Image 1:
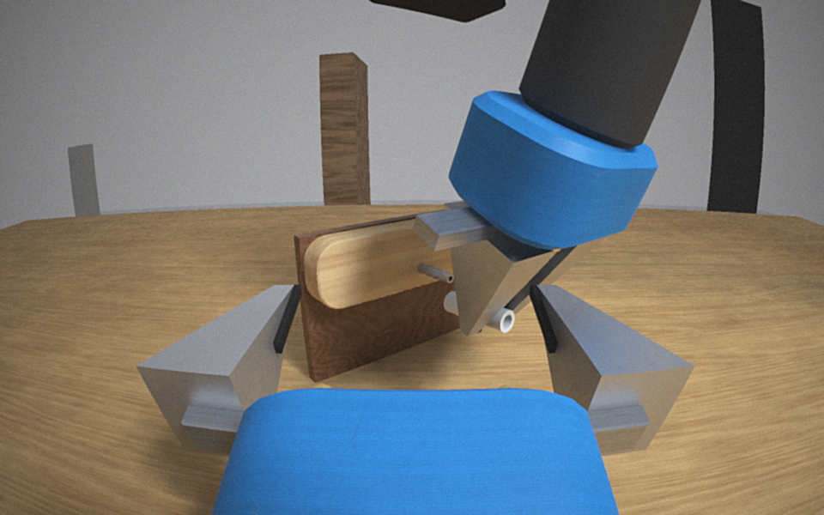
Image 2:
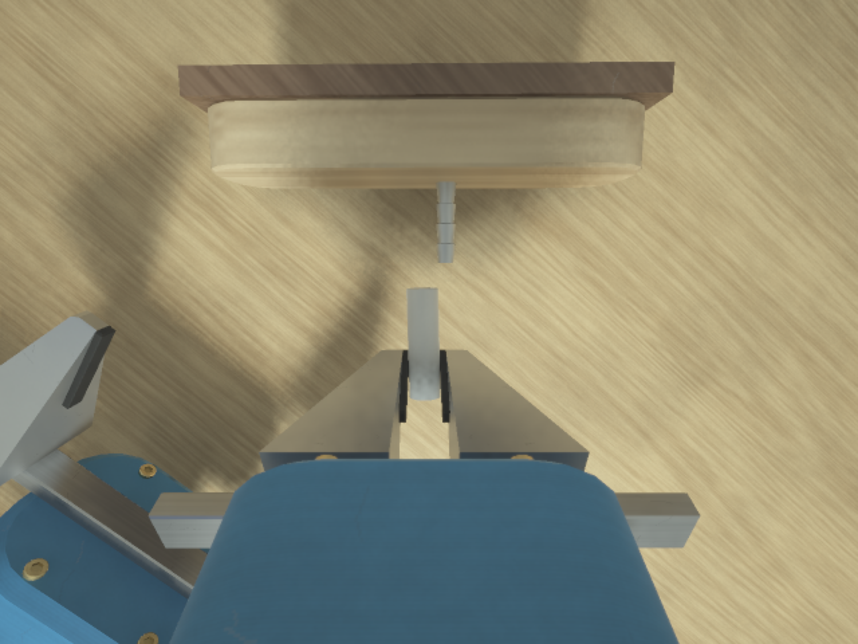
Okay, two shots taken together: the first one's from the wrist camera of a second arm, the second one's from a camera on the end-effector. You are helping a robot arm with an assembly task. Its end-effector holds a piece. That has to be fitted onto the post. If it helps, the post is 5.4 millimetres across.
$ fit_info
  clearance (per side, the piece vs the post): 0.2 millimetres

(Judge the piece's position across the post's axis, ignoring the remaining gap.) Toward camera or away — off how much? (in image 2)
7.2 mm away from the camera.
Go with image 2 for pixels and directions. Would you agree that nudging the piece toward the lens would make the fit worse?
No
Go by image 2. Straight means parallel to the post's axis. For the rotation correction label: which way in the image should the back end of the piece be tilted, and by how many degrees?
Left, 1.6°
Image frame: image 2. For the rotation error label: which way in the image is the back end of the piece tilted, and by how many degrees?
Right, 1.6°
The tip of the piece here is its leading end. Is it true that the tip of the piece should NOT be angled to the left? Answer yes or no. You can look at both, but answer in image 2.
yes
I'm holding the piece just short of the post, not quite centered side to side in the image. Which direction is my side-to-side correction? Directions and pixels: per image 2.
Rightward.
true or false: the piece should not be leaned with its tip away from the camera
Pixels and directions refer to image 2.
true
